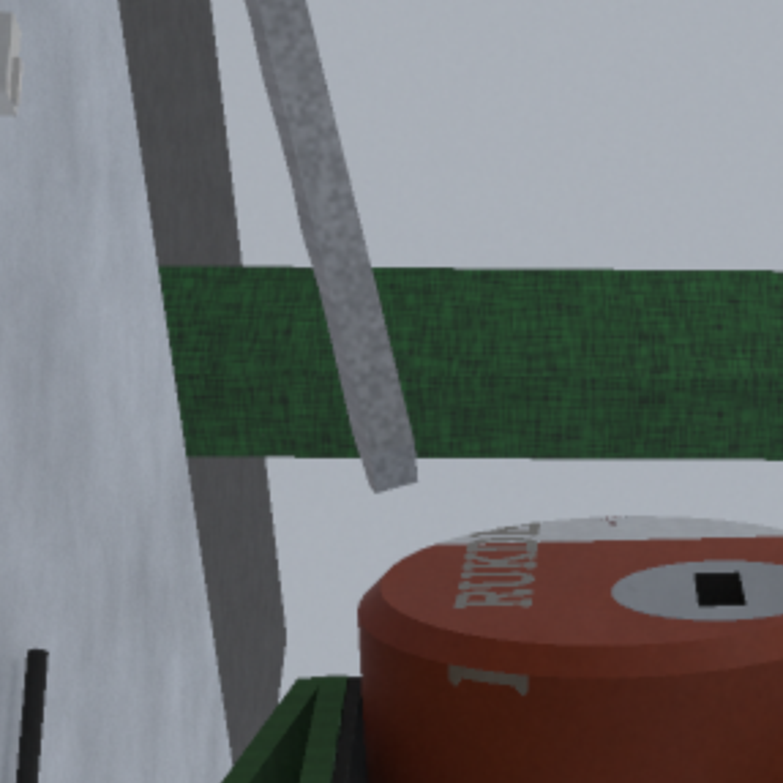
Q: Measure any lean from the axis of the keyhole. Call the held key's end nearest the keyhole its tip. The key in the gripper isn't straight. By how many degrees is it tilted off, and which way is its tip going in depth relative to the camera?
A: 2°, tip away from the camera
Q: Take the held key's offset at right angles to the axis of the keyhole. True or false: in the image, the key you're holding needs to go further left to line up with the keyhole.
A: False
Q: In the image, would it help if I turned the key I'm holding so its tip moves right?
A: No
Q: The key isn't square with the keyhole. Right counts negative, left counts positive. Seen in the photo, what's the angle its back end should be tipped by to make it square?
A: -10°
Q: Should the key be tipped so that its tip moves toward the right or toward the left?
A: Its tip should move toward the left.
